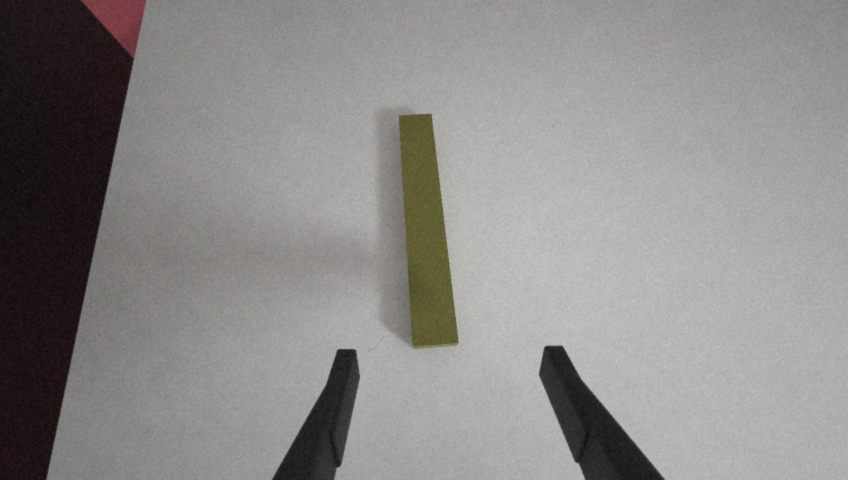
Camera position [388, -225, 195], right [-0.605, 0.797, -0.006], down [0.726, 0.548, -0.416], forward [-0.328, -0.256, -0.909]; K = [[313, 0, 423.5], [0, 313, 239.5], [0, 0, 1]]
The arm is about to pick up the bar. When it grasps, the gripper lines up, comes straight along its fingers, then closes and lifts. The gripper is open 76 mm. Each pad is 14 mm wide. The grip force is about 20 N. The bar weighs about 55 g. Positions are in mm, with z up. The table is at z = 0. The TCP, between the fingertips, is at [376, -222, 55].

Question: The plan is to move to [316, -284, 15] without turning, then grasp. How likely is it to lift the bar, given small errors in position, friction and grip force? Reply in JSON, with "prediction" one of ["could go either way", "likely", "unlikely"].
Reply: {"prediction": "likely"}

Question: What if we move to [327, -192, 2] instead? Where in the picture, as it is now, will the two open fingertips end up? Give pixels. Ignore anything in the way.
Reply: [469, 331] and [596, 329]

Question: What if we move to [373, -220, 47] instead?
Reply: [369, 361] and [542, 358]
